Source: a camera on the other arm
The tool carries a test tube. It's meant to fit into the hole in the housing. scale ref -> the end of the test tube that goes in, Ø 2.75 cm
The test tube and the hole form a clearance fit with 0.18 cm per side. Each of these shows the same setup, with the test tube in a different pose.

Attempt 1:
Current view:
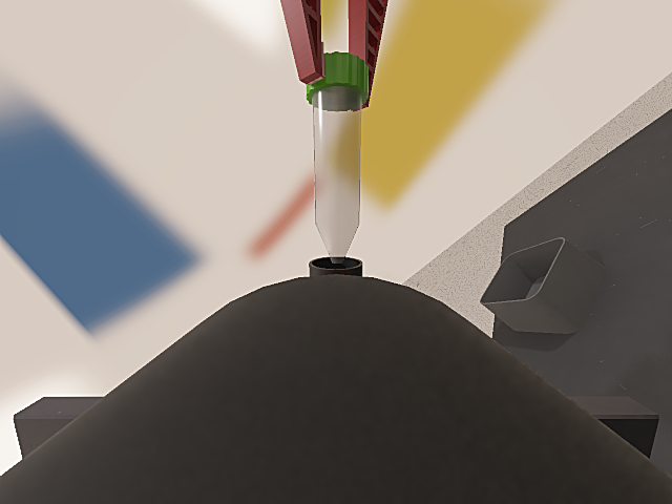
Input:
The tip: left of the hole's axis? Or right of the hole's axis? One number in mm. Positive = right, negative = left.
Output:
1.0

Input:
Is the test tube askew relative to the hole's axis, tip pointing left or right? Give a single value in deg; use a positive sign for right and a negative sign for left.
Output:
0.0
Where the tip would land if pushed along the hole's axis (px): (337, 262)
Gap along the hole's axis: 0.3 mm

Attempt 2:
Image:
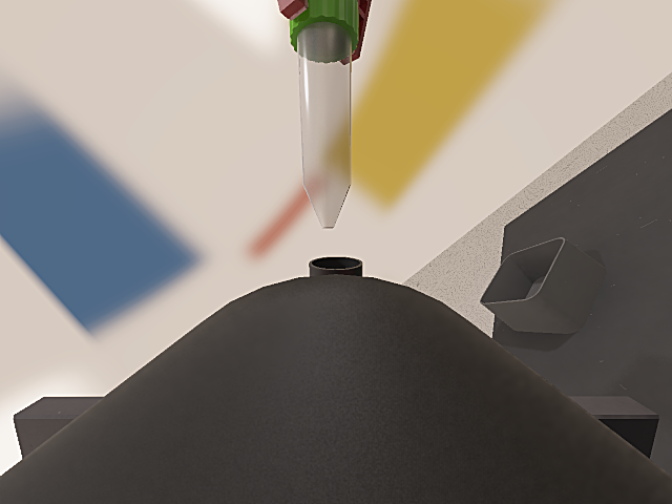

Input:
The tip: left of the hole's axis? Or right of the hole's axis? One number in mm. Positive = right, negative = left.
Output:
-4.8

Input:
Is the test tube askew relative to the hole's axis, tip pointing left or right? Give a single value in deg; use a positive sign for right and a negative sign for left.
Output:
0.5
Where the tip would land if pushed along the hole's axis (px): (328, 264)
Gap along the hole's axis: 22.9 mm

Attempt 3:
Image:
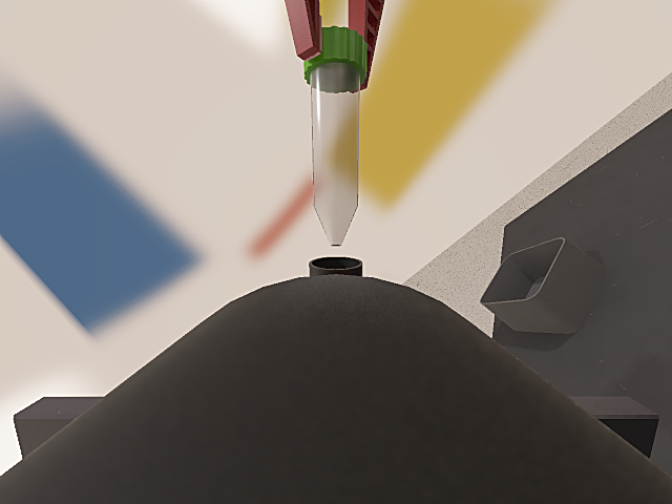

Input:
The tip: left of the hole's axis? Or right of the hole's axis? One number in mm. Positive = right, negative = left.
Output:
0.0

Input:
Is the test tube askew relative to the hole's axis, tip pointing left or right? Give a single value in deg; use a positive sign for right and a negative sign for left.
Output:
0.0
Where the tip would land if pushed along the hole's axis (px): (335, 262)
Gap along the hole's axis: 11.1 mm

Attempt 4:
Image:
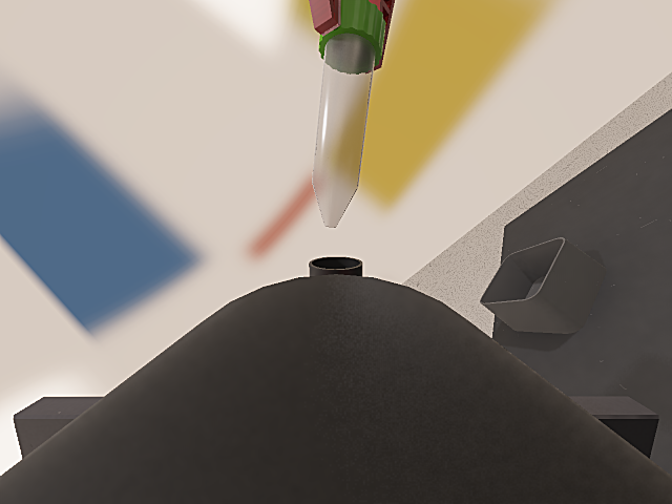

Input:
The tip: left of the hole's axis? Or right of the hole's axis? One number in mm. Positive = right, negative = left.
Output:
-3.4

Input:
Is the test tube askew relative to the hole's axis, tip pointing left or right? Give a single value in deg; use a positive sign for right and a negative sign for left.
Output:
-7.1
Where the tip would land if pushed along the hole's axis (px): (330, 264)
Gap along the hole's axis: 23.3 mm

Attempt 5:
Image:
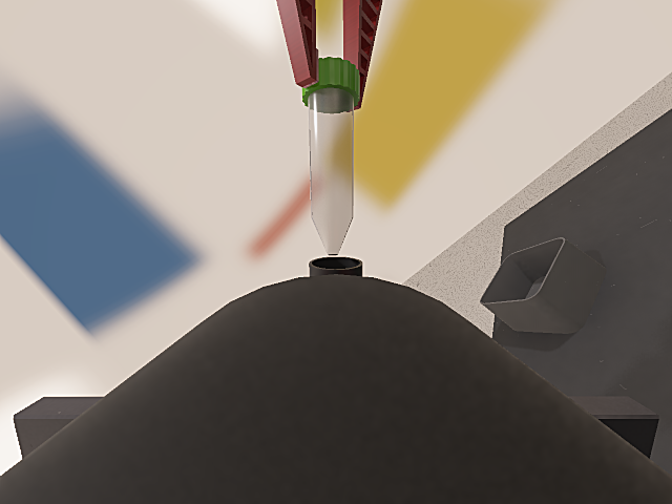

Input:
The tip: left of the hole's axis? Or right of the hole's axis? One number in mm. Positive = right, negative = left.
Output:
-2.1

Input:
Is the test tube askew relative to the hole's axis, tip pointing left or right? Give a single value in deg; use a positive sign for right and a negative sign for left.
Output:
0.3
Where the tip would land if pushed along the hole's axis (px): (332, 260)
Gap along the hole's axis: 3.9 mm
